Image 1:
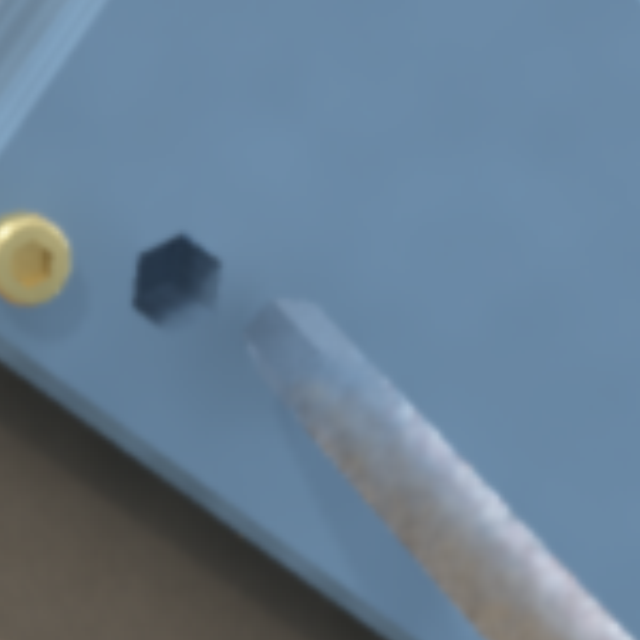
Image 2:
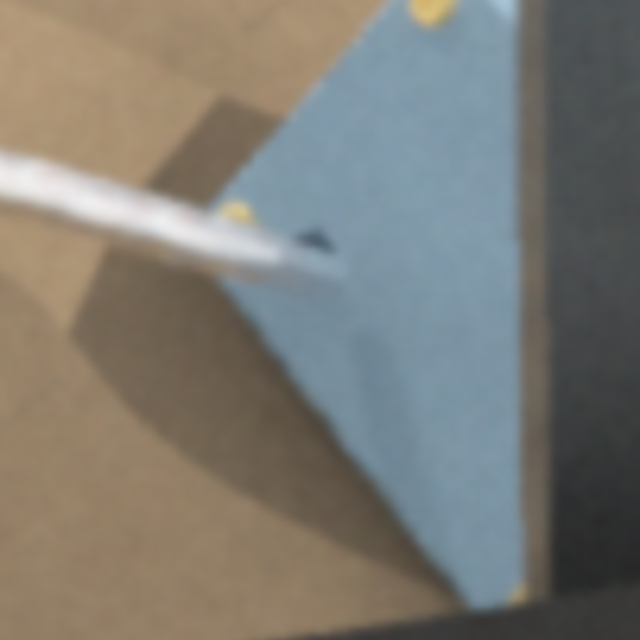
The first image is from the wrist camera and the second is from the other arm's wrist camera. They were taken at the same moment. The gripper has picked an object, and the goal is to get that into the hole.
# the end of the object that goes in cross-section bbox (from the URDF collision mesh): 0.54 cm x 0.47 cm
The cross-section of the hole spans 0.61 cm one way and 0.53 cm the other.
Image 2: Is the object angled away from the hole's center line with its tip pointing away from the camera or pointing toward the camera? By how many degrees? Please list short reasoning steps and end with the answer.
Tip at (332, 279)
30 mm back along its center line: (98, 210)
If it were straight, that would be at (140, 211)
The difference has a component of 42.7 px away from the camera
At about 8.58 px/mm, that's 42.7 / 8.58 = 5.0 mm
Its tail end leans asin(5.0 / 30) = 10° that way, so its tip points toward the camera
Answer: Toward, 10°

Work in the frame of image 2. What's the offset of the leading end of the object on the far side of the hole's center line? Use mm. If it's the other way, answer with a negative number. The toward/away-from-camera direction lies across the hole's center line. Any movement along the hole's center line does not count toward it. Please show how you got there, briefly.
Image 2: tip at (332, 279), hole at (309, 257)
Image 1: tip at (284, 337), hole at (176, 284)
Let g be the gap along the axis, d the offset away from image 2's camera, and s the offset downward in image 2
s ≈ 1.3 mm
In image 2 it looks -2.8 mm out along the axis: 0.6 g + 0.8 d = -2.8
In image 1 it looks 6.6 mm out along the axis: 0.5 g - 0.79 d + 0.35 s = 6.6
Solving: g = 3.1 mm, d = -5.8 mm
Answer: -5.8
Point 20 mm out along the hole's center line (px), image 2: (188, 214)
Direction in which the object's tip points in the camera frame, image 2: [0.61, 0.24, 0.76]
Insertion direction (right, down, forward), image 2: [0.47, 0.23, 0.85]
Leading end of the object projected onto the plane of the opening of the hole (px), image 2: (349, 285)
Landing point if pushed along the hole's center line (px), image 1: (260, 320)
